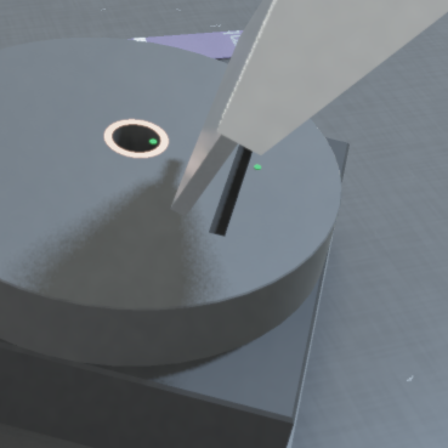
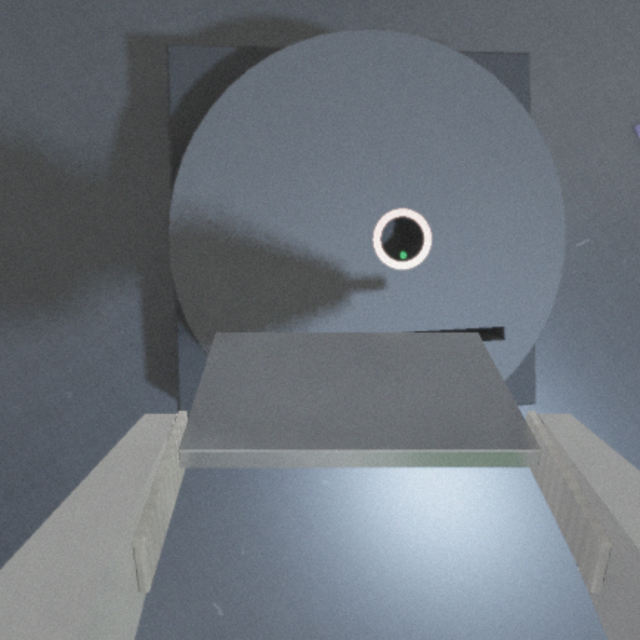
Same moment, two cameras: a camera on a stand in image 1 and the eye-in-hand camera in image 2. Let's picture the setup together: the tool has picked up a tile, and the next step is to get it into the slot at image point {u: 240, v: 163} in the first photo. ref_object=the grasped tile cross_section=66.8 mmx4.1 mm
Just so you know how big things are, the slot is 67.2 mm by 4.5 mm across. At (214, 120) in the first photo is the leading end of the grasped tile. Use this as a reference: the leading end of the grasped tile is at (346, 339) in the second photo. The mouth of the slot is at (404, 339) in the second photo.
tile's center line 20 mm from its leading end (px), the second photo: (351, 384)
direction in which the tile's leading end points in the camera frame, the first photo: [-0.41, 0.50, 0.76]
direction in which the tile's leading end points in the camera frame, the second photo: [0.00, -0.34, 0.94]
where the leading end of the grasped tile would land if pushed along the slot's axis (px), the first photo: (199, 209)
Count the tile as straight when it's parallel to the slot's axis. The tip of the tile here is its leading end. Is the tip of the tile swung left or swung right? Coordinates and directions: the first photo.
It's swung left.
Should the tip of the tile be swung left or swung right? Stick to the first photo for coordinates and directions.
It should be swung right.
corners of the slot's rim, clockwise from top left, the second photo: (298, 338), (504, 326), (505, 340), (298, 352)
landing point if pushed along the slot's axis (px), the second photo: (326, 321)
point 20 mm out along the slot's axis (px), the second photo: (427, 352)
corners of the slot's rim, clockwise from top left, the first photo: (253, 102), (267, 105), (224, 236), (208, 232)
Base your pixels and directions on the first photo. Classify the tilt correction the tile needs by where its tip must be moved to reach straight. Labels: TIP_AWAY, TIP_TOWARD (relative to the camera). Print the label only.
TIP_TOWARD
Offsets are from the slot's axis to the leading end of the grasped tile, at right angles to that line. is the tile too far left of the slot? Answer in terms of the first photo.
yes
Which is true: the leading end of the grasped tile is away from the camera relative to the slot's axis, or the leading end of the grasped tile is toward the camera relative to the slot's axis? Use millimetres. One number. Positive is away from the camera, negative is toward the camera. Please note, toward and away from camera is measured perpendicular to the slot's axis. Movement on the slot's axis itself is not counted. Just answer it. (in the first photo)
-24
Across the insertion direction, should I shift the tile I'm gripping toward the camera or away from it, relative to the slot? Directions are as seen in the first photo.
I should shift it away from the camera.
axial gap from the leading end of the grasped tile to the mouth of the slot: 29 mm
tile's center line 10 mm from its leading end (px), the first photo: (230, 95)
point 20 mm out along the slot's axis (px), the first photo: (252, 105)
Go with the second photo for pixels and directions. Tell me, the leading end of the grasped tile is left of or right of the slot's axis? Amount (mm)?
25 mm left
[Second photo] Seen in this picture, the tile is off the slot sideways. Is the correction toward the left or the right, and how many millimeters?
Toward the right, 25 mm
